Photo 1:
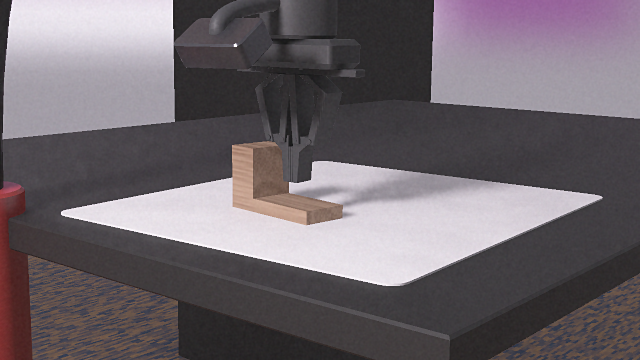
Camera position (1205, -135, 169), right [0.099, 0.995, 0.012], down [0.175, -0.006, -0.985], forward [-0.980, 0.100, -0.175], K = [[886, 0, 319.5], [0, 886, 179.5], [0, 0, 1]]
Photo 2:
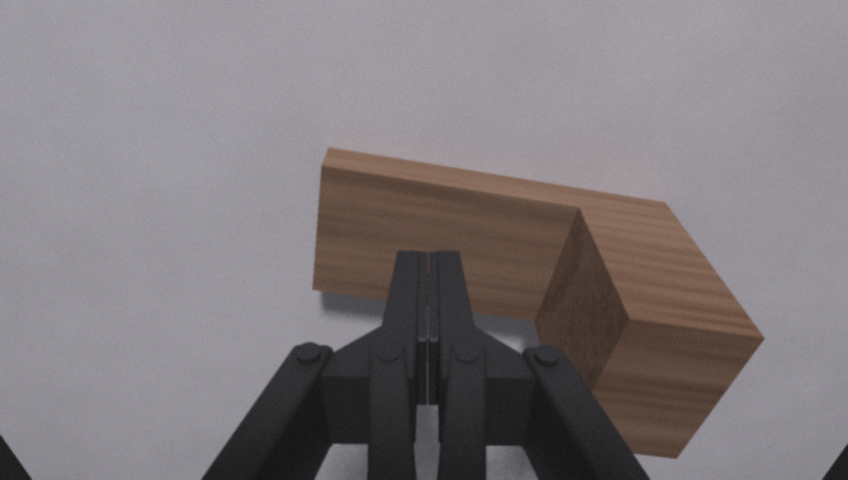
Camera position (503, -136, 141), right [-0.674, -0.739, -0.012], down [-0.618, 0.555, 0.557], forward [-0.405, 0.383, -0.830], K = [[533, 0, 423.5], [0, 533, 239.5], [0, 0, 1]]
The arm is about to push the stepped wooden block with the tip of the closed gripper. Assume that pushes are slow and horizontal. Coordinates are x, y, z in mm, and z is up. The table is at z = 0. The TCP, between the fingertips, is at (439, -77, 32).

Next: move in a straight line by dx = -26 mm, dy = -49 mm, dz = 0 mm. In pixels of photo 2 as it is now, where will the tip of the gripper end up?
(651, 240)

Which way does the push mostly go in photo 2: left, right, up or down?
right

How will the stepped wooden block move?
It slides, and turns clockwise by about 20° (seen from above).
